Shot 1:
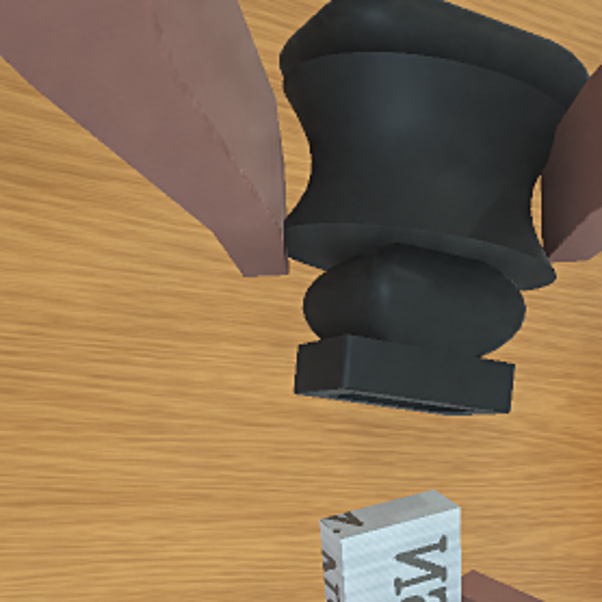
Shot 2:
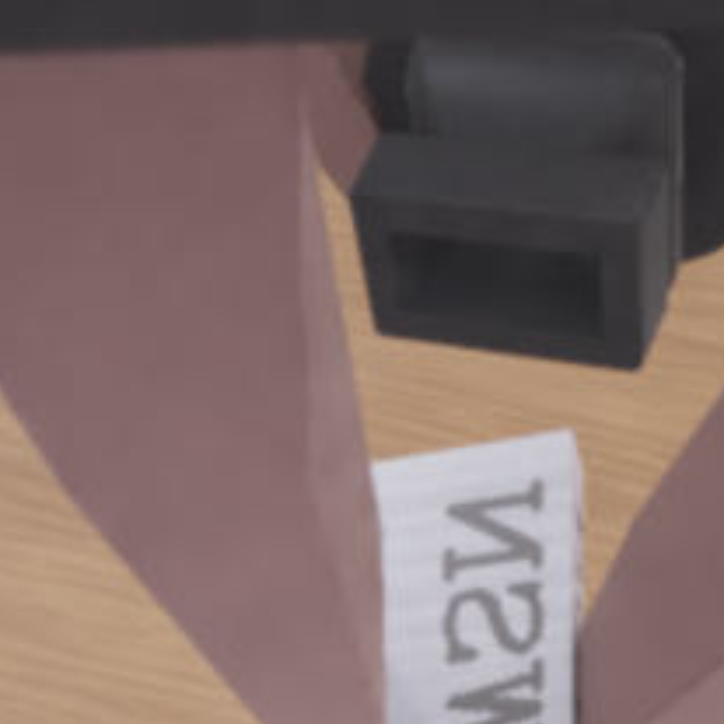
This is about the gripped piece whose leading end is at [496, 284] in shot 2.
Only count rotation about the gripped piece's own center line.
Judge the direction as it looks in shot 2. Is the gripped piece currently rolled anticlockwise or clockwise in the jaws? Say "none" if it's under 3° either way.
clockwise
